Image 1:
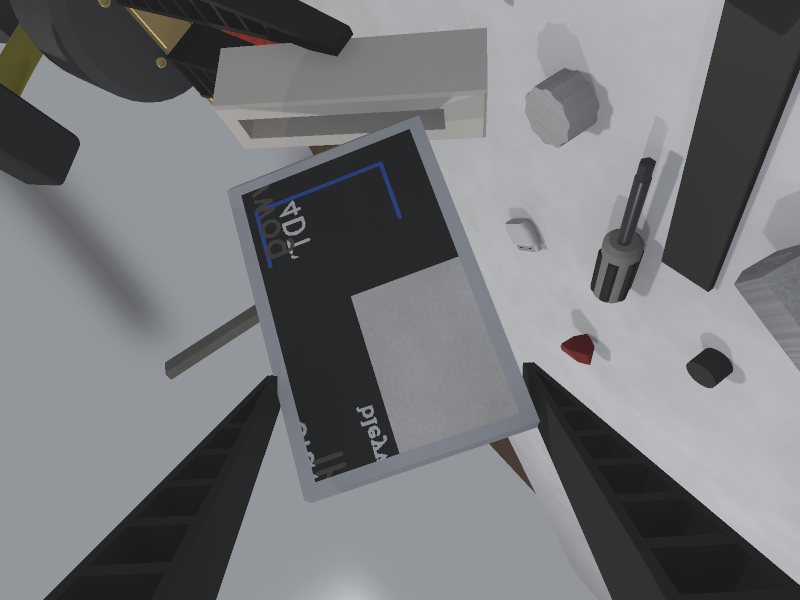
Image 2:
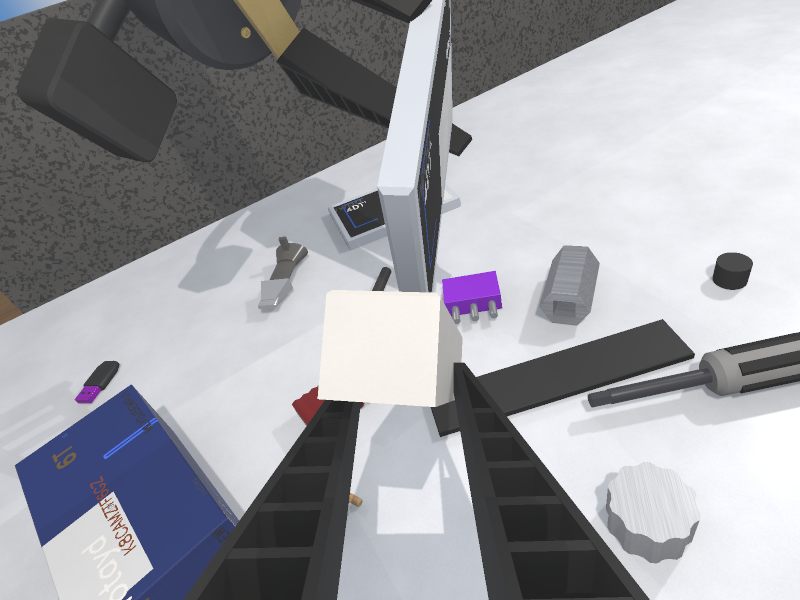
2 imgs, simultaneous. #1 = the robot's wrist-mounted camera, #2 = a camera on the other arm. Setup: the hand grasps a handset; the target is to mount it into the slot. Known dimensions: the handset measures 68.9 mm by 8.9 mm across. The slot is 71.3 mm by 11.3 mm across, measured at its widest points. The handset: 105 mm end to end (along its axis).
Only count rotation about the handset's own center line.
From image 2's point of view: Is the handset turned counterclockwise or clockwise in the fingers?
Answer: Clockwise
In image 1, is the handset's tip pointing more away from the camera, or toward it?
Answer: Away
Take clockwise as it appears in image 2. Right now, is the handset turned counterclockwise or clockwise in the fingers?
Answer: Clockwise
